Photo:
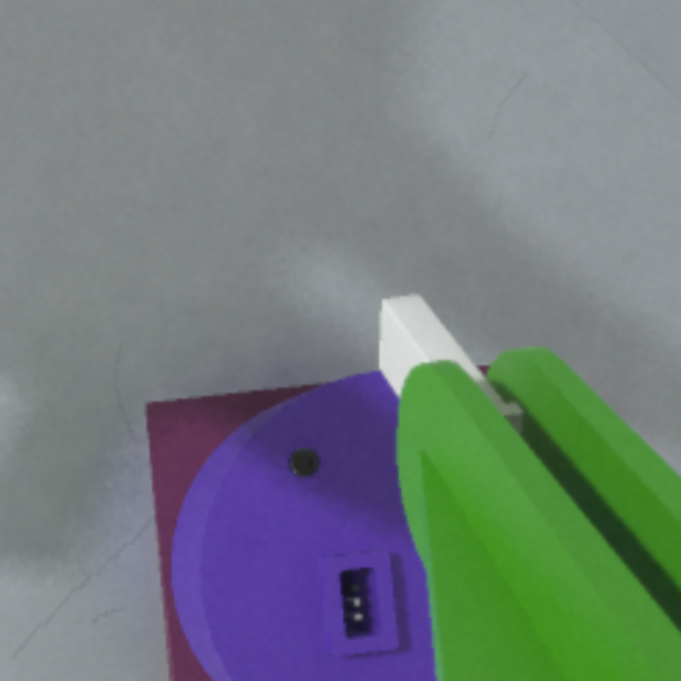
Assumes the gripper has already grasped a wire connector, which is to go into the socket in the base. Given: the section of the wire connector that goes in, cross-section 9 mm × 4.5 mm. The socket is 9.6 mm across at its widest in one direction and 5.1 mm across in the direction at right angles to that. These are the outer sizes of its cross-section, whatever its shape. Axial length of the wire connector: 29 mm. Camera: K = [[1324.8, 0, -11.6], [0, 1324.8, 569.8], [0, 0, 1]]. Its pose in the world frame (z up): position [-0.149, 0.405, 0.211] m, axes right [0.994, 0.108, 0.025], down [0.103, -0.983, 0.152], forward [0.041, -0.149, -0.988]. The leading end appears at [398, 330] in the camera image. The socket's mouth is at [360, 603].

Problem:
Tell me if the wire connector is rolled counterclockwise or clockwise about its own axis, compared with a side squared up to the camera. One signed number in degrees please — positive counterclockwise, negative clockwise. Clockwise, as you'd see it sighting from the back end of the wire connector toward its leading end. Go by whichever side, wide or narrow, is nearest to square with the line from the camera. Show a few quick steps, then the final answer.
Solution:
Across its leading end, its midline runs from [379, 333] to [417, 327]
Square to the camera, that would run from [381, 342] to [415, 318]
So it's rolled about 32° clockwise
Final answer: -32
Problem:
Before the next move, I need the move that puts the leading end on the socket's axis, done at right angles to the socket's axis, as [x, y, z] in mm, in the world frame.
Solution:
[7.0, -32.5, 4.2]
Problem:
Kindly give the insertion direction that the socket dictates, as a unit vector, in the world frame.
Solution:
[0.03, -0.12, -0.99]
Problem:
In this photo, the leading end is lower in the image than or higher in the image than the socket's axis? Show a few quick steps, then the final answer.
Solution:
Leading end at [398, 330], socket at [360, 603]
Gap along the axis ≈ 26.3 mm
Pushed straight in, it lands at [336, 359]
Its miss has a component of 244.3 px up in the image
Scale that way ≈ 7.29 px/mm
Offset = 244.3 / 7.29 = 33.5 mm
Final answer: higher
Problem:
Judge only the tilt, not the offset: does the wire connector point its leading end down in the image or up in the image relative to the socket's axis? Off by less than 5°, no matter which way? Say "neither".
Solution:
up
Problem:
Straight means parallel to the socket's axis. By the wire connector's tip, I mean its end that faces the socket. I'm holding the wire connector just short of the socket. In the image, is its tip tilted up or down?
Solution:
Up
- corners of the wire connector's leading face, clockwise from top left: [381, 298], [420, 292], [415, 361], [377, 367]
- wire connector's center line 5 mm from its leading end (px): [412, 350]
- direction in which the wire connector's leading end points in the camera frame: [-0.07, -0.59, 0.80]
